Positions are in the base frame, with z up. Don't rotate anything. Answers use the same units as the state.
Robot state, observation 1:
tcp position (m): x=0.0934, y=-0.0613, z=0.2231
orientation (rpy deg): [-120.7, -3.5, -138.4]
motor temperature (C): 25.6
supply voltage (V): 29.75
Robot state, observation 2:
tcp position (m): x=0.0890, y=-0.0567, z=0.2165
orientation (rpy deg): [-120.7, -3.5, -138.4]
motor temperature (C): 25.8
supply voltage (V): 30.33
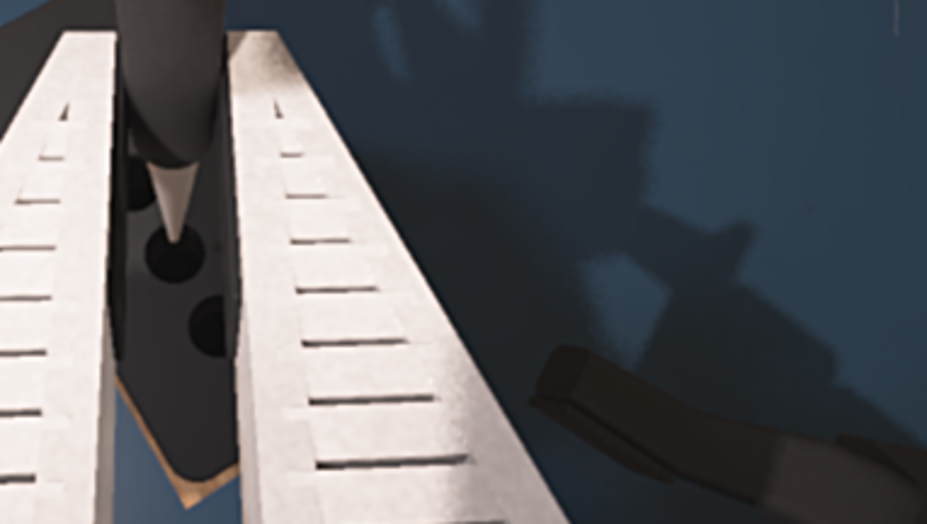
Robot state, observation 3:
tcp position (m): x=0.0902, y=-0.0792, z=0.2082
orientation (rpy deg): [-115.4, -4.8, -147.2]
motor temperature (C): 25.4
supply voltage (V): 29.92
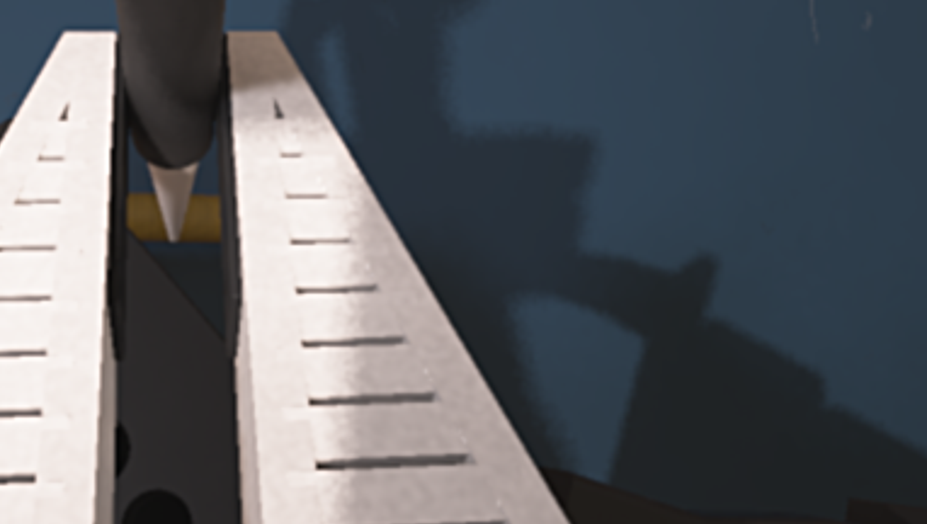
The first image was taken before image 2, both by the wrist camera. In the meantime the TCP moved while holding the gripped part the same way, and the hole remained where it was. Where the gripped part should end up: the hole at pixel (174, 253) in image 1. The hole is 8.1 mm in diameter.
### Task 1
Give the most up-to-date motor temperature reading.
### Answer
25.4 C
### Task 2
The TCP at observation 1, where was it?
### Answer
x=0.0934, y=-0.0613, z=0.2231
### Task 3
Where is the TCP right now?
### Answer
x=0.0902, y=-0.0792, z=0.2082
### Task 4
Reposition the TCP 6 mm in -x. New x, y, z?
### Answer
x=0.0842, y=-0.0792, z=0.2082
